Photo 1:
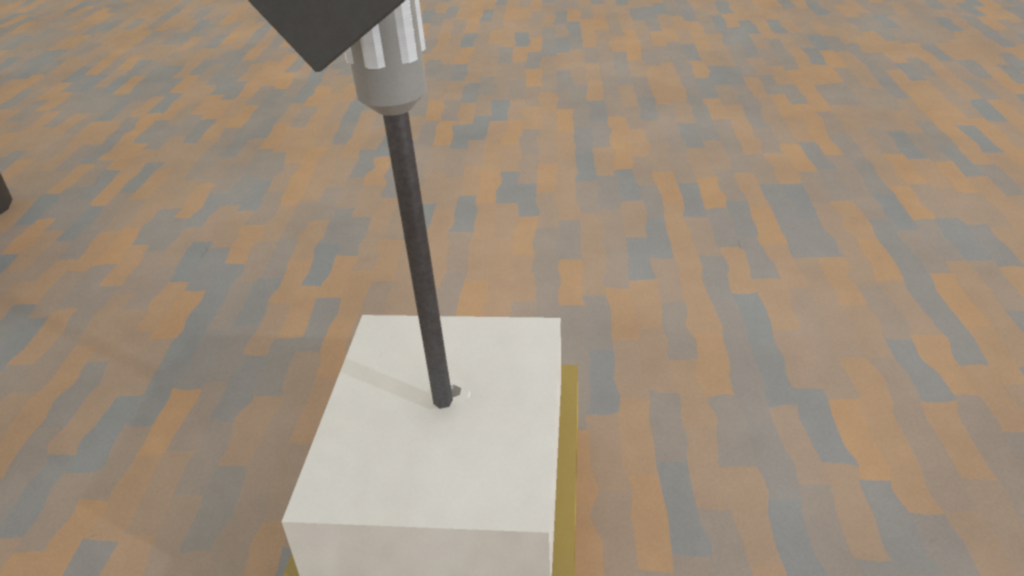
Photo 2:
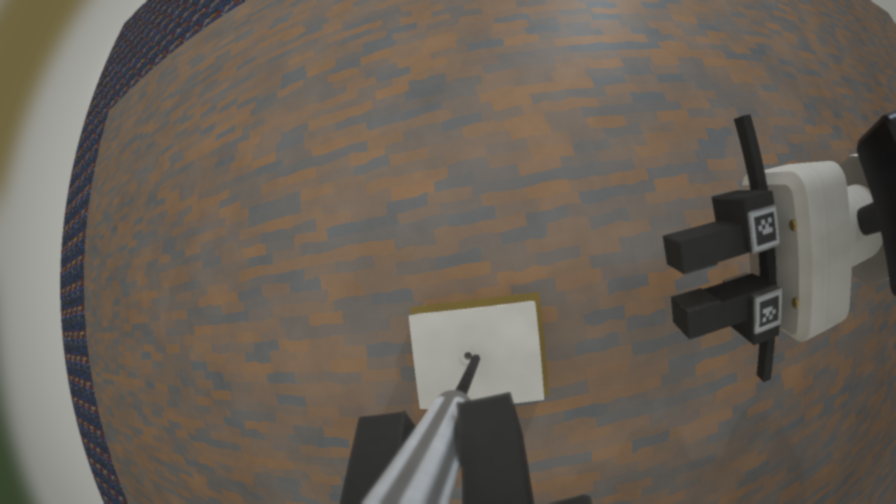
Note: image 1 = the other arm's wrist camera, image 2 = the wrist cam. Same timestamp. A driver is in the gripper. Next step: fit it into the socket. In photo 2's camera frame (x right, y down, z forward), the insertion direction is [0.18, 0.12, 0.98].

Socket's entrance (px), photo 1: (451, 391)
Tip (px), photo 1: (443, 403)
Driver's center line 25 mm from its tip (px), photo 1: (429, 319)
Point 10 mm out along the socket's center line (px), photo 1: (448, 359)
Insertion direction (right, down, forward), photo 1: [0.05, 0.81, 0.58]
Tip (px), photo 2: (476, 357)
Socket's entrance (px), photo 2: (468, 356)
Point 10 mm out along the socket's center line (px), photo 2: (465, 359)
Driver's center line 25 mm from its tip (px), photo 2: (471, 369)
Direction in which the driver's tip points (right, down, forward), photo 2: [0.17, 0.10, 0.98]
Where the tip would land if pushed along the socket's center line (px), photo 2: (476, 357)
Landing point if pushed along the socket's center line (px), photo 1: (443, 403)
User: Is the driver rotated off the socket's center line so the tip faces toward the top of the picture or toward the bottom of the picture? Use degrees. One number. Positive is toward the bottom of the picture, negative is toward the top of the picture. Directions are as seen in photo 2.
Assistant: -1
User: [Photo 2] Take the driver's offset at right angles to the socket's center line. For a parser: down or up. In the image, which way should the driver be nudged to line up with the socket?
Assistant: up
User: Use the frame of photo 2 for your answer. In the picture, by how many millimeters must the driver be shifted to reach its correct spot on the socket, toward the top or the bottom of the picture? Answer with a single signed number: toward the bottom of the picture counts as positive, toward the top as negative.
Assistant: -0.9 mm
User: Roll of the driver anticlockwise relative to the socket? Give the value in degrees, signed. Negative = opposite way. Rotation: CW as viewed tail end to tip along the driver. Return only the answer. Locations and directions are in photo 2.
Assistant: -13
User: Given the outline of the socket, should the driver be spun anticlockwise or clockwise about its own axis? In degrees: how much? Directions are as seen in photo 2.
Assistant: Anticlockwise, 13°
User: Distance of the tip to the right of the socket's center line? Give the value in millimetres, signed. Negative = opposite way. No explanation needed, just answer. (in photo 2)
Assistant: 4.5
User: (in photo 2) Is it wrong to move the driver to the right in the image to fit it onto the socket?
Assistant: Yes
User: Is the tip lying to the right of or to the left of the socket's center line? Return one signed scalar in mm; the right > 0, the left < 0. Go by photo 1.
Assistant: -2.4
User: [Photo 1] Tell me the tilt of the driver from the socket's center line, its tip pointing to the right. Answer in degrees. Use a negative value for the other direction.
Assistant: 1
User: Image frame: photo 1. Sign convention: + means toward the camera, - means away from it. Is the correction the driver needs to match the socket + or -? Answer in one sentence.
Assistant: The correction is -.
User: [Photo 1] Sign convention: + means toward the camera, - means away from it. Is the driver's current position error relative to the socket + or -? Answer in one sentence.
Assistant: The error is +.
